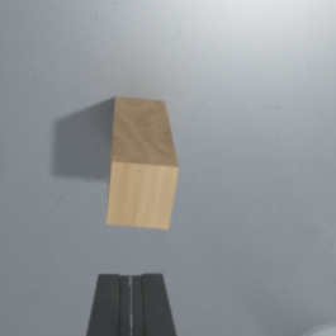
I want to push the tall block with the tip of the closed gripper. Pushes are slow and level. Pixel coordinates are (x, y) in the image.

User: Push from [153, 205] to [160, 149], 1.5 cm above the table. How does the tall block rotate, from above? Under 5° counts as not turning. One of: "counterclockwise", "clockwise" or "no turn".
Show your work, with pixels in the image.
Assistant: In the image, it goes mostly up.
The center of mass is at [139, 155]. Projected to the push's height, it's at [137, 133].
The push's line passes right of the center of mass.
Pushing up, right of the center of mass, turns it counterclockwise.
Answer: counterclockwise
